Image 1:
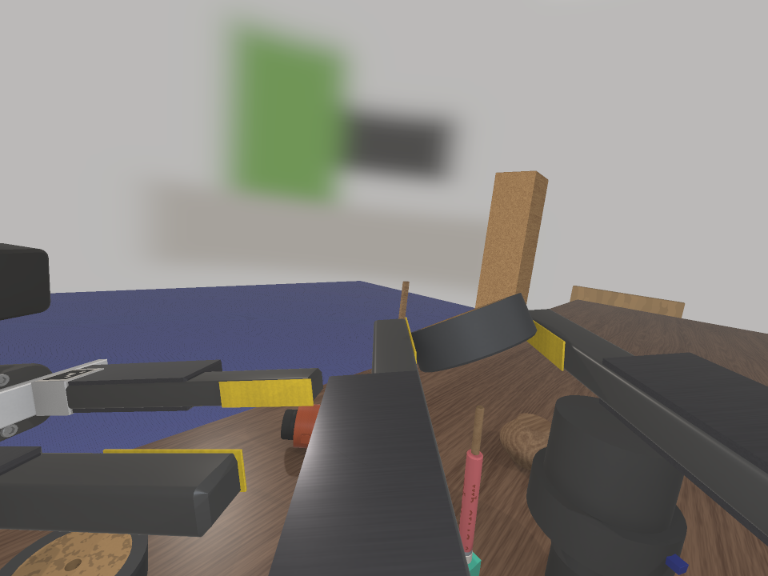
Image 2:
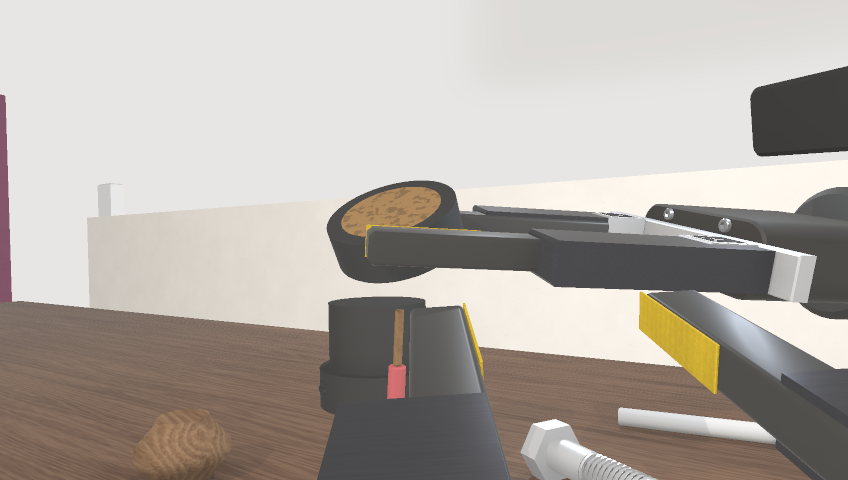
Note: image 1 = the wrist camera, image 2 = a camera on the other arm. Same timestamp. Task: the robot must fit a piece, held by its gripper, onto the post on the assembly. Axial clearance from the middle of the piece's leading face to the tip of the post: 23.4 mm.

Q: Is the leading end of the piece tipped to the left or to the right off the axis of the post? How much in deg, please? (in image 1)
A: right, 28°

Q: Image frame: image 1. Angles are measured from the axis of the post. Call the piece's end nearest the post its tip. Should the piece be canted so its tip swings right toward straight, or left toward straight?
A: Left

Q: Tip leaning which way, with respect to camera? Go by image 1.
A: Toward the camera.

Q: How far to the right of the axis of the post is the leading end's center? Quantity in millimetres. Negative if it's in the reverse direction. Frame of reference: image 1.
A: -3.5
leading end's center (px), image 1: [476, 351]
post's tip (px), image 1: [480, 406]
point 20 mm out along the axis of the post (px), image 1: [485, 360]
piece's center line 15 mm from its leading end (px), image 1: [462, 315]
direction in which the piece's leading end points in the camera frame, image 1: [0.34, 0.93, -0.14]
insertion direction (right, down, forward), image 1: [-0.04, 0.98, 0.20]
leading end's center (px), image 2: [401, 247]
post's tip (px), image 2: [399, 309]
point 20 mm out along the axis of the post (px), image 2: [402, 255]
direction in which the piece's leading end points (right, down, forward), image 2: [0.23, 0.84, 0.49]
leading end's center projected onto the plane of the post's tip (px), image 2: [399, 311]
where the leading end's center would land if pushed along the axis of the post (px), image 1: [471, 405]

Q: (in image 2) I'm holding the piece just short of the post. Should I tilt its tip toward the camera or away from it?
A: Toward the camera.
